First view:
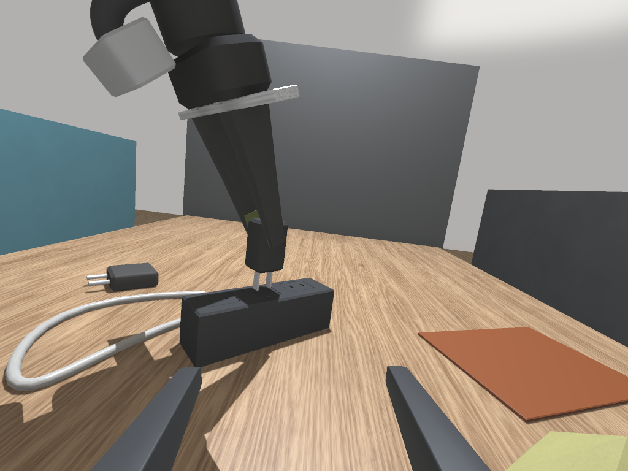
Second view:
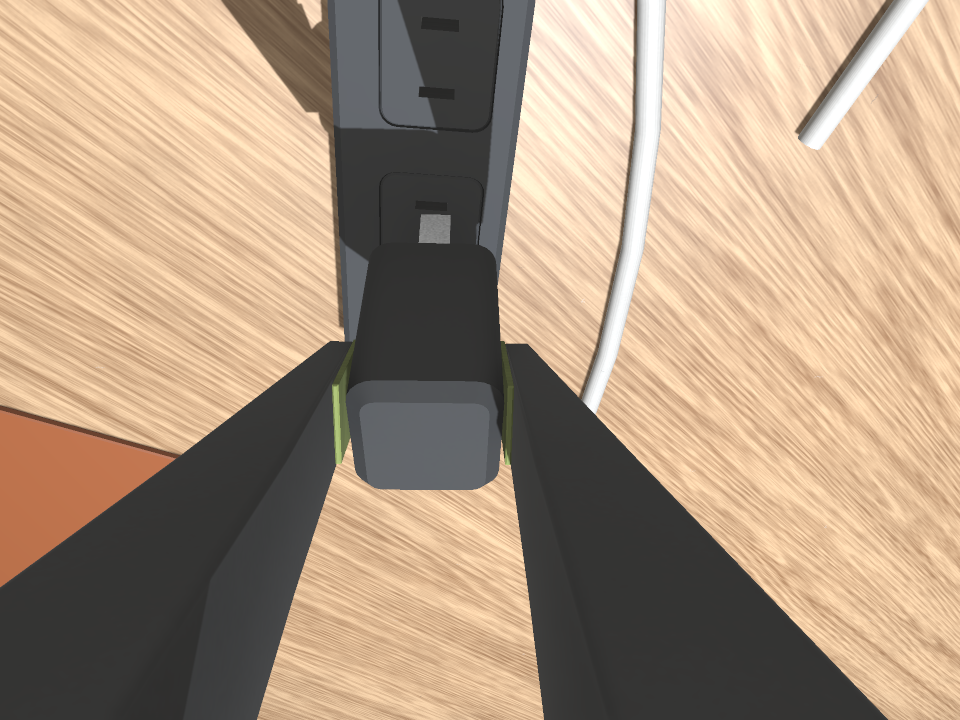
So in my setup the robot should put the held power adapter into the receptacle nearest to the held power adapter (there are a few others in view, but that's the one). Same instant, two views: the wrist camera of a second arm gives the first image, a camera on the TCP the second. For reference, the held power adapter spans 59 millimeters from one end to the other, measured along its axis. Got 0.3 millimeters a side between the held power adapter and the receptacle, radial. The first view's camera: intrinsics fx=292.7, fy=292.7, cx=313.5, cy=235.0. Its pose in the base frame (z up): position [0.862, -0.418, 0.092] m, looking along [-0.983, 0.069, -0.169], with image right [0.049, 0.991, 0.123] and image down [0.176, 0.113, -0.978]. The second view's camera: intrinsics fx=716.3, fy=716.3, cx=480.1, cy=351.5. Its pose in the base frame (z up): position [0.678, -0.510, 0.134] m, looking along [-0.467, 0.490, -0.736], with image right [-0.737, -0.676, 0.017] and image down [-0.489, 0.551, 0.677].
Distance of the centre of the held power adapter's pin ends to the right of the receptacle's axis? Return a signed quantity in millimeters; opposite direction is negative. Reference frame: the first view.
0

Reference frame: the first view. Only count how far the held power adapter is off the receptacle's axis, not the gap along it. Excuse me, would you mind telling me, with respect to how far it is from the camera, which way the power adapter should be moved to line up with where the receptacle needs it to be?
Nearer the camera

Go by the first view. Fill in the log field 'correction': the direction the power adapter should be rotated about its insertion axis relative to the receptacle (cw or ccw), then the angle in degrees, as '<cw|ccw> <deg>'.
cw 3

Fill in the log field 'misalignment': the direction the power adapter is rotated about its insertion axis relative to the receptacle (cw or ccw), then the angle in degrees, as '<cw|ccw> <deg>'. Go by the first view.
ccw 3
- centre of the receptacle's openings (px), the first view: x=261, y=291
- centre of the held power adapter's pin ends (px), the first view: x=262, y=288
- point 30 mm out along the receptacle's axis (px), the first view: x=264, y=257
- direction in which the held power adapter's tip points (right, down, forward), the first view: [-0.12, 0.98, 0.17]
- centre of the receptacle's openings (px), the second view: x=429, y=230
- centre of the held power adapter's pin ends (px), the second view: x=436, y=241
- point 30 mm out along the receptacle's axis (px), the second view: x=424, y=317
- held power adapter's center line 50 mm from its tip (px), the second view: x=427, y=407
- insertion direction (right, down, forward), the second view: [-0.02, -0.68, 0.74]
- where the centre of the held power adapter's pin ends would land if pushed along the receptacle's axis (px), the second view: x=436, y=235
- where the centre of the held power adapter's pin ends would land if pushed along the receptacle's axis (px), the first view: x=261, y=291
